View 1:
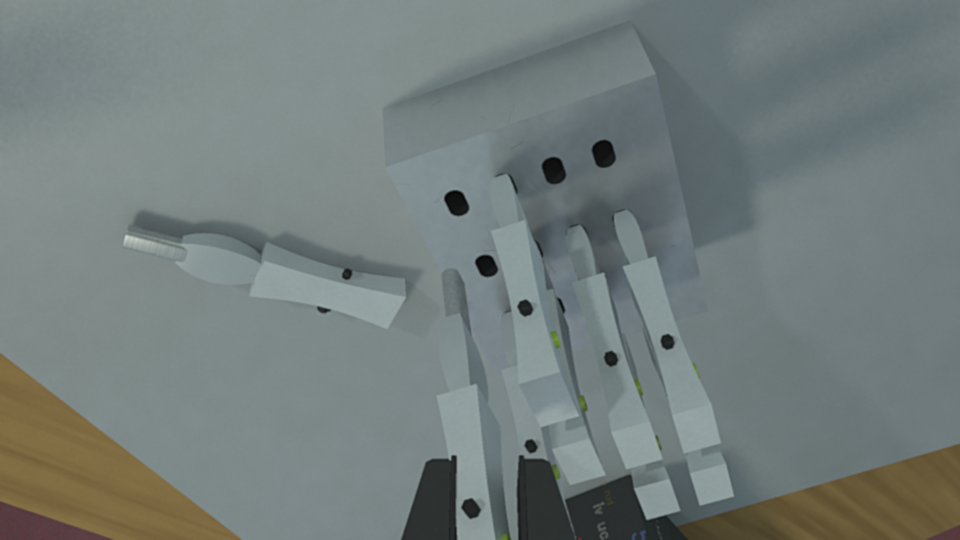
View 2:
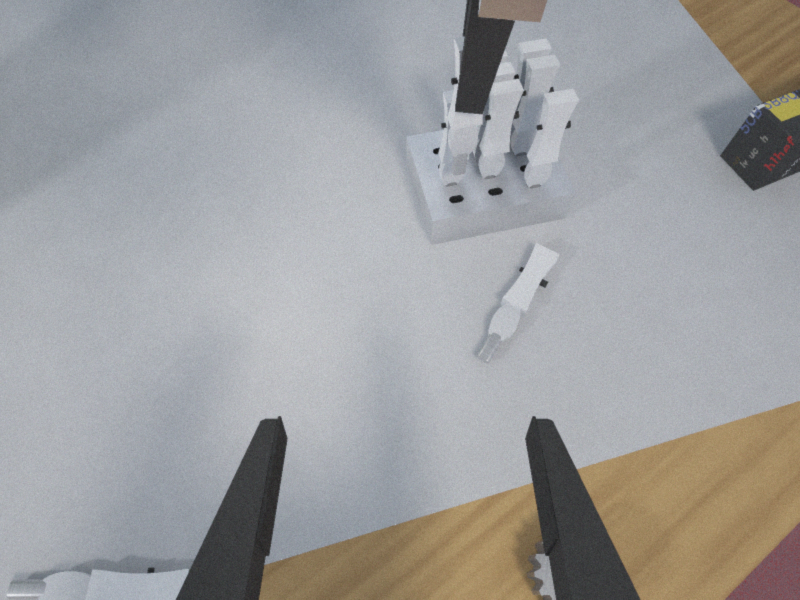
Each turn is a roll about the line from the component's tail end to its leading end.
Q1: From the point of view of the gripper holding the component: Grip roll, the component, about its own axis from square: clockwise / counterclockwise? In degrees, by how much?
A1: counterclockwise, 18°
